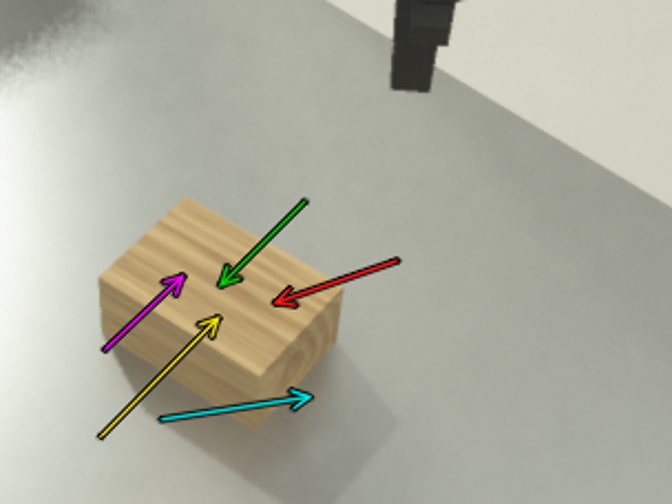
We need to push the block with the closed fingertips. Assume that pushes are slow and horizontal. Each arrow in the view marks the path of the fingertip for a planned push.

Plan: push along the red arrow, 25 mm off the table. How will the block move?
It slides, and turns clockwise by about 30° (seen from above).
